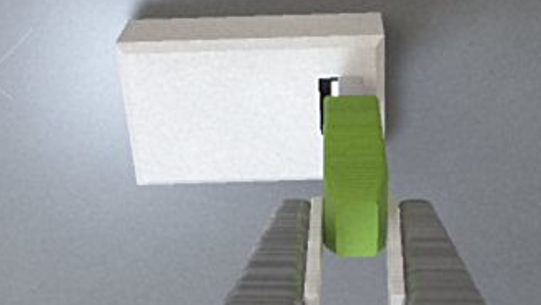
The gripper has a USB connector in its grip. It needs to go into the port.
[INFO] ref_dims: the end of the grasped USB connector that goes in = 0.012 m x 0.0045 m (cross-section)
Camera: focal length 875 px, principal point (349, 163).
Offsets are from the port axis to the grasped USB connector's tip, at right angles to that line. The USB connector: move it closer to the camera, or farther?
Farther

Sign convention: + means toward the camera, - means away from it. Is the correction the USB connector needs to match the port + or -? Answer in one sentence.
The correction is -.

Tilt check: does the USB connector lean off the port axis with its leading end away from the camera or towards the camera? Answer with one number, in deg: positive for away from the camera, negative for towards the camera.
0

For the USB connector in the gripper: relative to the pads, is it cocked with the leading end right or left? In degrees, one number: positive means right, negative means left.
-2

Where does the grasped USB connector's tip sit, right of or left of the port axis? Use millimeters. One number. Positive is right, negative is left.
3.5

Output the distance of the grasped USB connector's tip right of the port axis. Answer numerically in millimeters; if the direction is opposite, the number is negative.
3.5

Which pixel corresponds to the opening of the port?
(331, 106)

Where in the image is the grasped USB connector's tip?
(349, 104)

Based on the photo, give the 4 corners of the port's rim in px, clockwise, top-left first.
(317, 77), (342, 76), (344, 134), (320, 135)

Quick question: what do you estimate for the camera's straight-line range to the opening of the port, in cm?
16.9 cm

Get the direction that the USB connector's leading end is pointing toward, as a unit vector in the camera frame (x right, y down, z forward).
[-0.02, -0.47, 0.88]

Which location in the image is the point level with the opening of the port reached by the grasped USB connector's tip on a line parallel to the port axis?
(349, 101)

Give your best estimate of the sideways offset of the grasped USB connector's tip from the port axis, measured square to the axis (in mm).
3.7 mm
